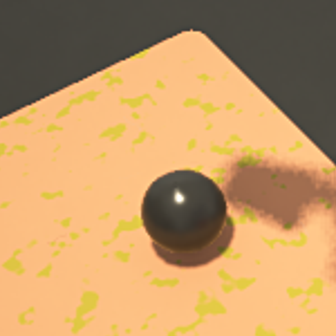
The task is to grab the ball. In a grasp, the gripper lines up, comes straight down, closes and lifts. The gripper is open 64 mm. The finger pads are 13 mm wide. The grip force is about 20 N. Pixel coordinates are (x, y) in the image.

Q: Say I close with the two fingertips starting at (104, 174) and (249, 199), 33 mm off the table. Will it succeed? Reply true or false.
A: false
